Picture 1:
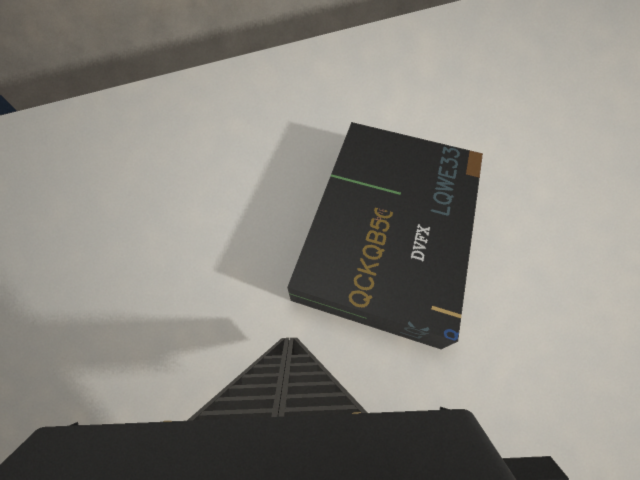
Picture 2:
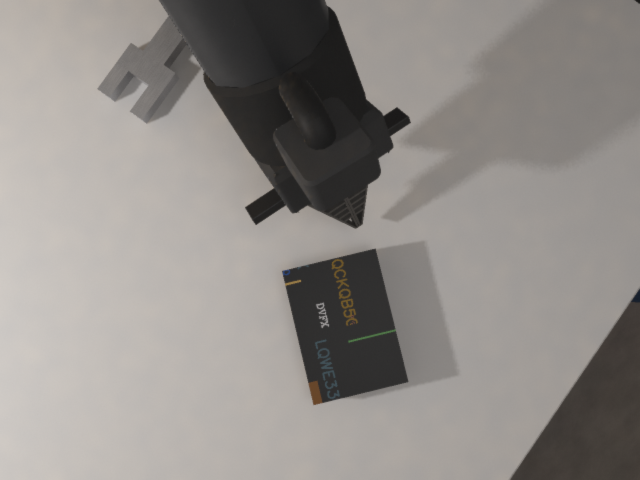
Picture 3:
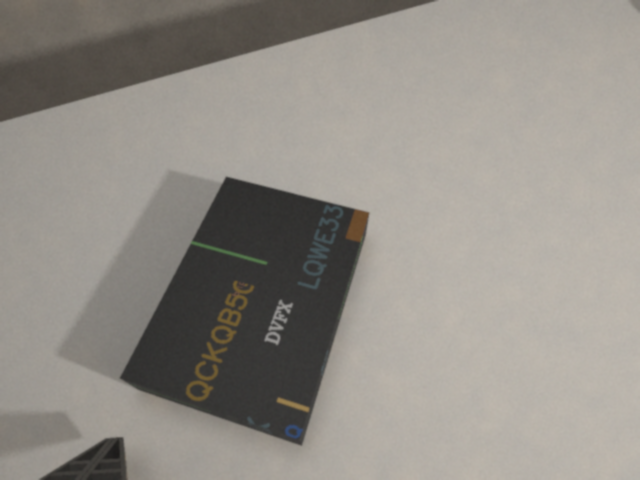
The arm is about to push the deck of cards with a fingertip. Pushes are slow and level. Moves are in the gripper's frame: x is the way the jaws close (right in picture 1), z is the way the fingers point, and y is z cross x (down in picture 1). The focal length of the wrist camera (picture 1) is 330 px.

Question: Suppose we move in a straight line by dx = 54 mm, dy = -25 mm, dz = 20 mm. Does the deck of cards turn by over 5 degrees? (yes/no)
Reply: yes
